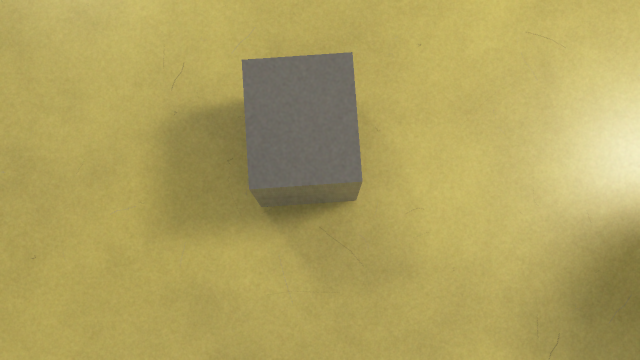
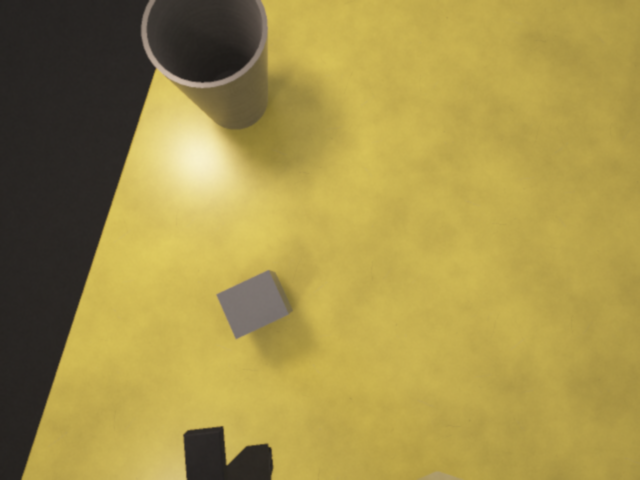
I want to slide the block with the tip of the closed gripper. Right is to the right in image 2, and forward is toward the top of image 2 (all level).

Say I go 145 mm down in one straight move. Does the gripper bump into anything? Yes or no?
Yes
